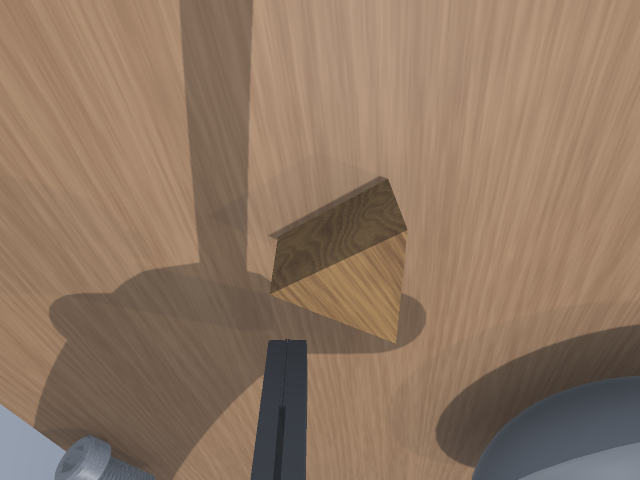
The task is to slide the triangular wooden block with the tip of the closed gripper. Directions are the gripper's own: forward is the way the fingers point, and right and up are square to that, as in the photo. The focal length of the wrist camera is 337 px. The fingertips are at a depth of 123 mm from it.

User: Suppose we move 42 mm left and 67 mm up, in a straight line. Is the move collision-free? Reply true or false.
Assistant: true

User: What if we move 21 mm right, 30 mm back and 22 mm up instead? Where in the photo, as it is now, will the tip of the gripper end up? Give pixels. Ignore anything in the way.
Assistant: (361, 405)

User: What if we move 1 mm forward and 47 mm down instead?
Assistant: (294, 416)
